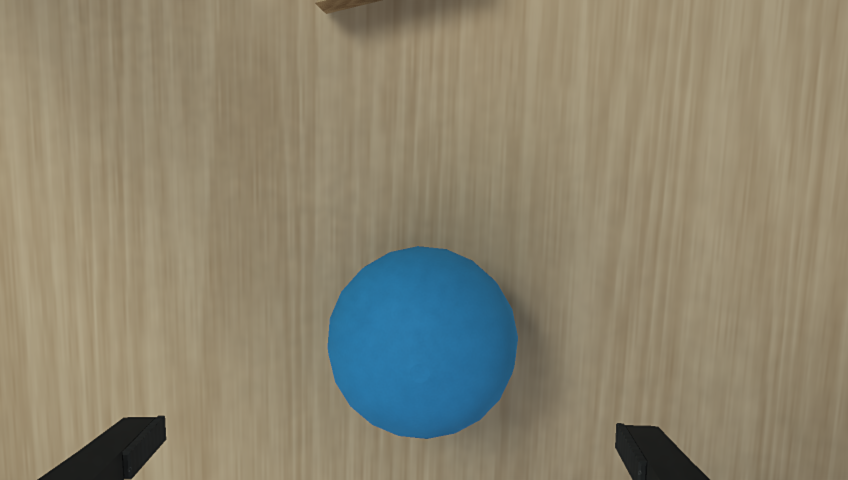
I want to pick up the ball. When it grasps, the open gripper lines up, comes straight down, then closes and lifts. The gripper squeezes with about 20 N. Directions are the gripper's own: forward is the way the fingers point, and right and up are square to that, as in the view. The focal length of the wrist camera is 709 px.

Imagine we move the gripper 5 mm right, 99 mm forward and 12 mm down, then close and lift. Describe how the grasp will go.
It's held firmly, and lifts cleanly.

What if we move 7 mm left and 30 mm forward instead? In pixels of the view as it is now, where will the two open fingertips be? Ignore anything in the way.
[182, 379] and [559, 385]

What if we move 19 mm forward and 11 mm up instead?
[193, 351] and [598, 357]

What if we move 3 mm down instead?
[166, 441] and [613, 449]
